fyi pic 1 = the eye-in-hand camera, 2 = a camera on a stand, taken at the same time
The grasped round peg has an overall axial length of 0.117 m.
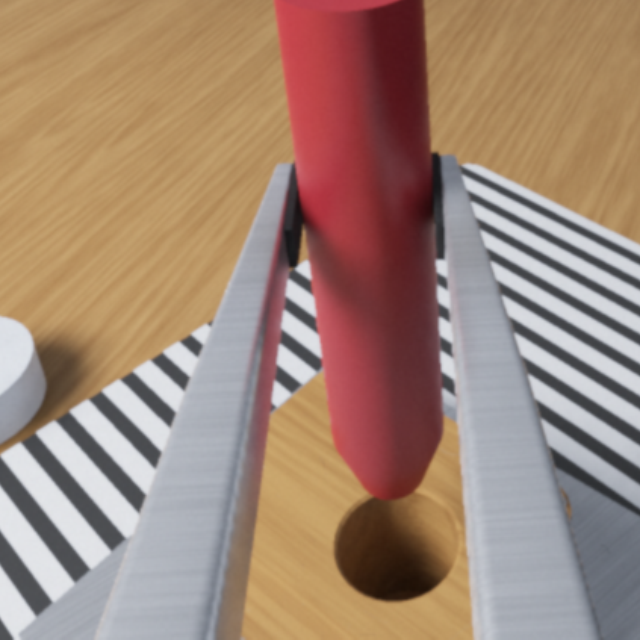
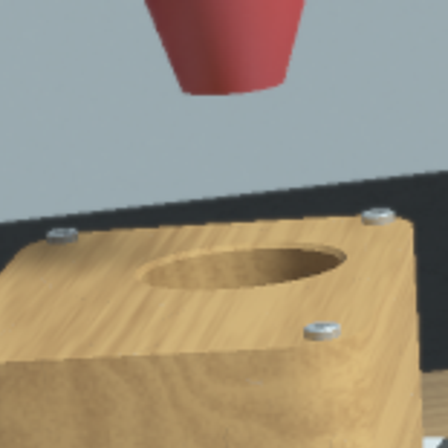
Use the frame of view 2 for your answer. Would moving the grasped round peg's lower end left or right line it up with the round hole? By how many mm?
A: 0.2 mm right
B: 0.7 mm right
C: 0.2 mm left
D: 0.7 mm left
D

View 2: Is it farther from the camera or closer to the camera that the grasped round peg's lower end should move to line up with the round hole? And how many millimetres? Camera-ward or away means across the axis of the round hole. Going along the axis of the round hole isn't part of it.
0.7 mm closer

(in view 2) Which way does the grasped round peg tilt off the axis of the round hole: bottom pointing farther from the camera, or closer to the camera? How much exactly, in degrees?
0°
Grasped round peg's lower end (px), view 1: (392, 471)
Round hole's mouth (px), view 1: (397, 540)
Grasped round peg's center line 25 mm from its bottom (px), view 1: (384, 391)
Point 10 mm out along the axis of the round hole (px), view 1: (395, 513)
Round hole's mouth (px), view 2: (240, 265)
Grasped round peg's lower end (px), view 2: (232, 85)
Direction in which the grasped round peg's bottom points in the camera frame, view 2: [0.12, 0.93, 0.34]
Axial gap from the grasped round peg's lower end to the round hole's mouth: 25.5 mm
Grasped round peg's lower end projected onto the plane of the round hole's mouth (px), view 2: (244, 264)
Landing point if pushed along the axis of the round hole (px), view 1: (398, 544)
